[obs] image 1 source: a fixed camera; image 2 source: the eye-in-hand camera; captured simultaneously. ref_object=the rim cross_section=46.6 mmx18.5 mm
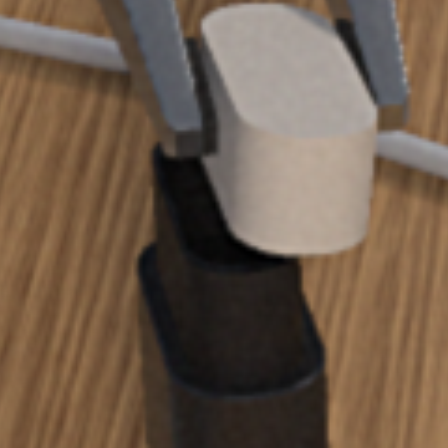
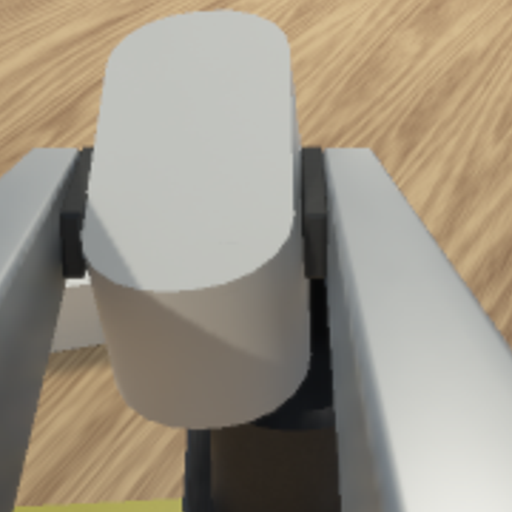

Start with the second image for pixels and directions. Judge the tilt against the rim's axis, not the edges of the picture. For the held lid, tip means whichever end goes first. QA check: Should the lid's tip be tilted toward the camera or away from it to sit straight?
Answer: The tip should be tilted 2° toward the camera.
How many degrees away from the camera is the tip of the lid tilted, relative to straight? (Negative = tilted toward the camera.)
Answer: 2°
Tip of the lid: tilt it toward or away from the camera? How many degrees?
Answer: Toward, 2°
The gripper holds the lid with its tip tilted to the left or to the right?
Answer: The tip is tilted to the right.
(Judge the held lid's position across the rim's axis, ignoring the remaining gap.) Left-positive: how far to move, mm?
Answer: -8.8 mm
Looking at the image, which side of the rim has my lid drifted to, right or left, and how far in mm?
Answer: Left, 8.8 mm
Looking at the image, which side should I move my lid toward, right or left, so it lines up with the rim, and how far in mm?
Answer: Right, 8.8 mm
